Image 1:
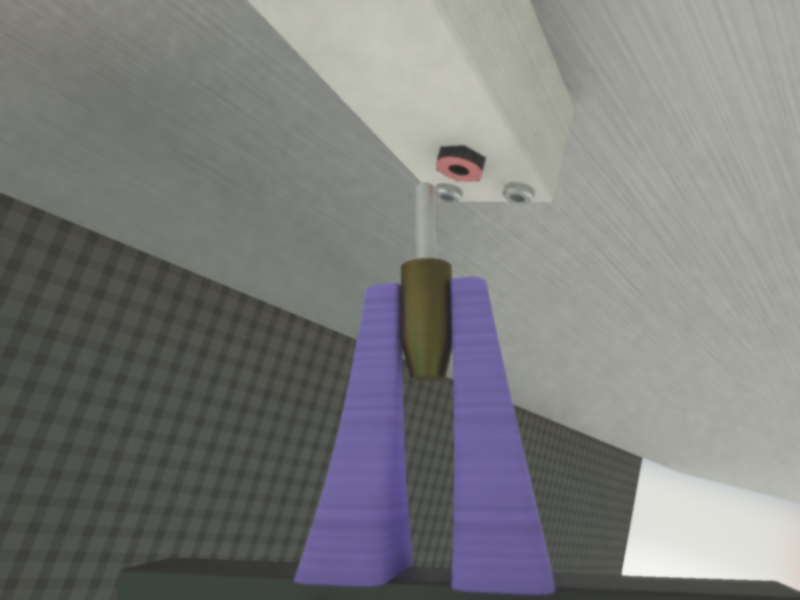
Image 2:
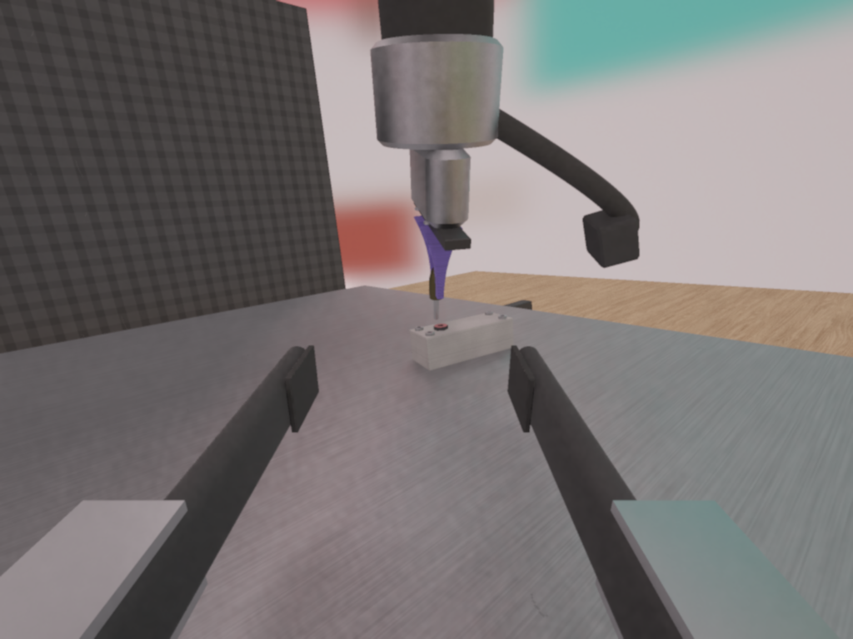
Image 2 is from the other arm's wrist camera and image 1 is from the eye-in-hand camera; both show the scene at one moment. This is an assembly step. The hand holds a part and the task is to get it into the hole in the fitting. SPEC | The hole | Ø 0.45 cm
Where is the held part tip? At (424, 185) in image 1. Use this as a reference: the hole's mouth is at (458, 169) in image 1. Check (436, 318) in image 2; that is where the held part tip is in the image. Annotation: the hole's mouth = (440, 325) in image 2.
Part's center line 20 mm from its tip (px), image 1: (426, 277)
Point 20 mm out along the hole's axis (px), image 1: (433, 262)
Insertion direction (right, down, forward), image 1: [0.27, -0.94, 0.21]
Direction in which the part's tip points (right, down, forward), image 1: [0.00, -0.95, 0.30]
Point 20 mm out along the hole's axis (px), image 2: (438, 298)
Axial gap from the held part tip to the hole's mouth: 3.6 mm
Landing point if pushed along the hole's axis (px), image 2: (436, 323)
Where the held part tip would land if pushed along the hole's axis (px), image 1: (429, 169)
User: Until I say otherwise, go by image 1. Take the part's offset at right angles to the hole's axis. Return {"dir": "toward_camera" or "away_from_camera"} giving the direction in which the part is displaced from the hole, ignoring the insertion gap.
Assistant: {"dir": "away_from_camera"}
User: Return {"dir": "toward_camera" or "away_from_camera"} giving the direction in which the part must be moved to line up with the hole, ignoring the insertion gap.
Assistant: {"dir": "toward_camera"}
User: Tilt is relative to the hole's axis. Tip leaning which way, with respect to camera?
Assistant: Away from the camera.
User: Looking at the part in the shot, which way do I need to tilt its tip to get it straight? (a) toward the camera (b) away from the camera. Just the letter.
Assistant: a
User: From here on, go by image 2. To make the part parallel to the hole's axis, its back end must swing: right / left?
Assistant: Left
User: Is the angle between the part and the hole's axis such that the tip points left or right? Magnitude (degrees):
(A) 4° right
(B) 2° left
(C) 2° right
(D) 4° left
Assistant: D
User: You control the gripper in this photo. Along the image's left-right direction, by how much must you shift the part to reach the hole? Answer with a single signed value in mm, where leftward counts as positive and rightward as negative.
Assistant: -2.8 mm
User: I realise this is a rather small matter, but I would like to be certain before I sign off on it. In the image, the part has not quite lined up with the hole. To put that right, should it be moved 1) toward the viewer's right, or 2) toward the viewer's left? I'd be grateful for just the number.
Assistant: 1
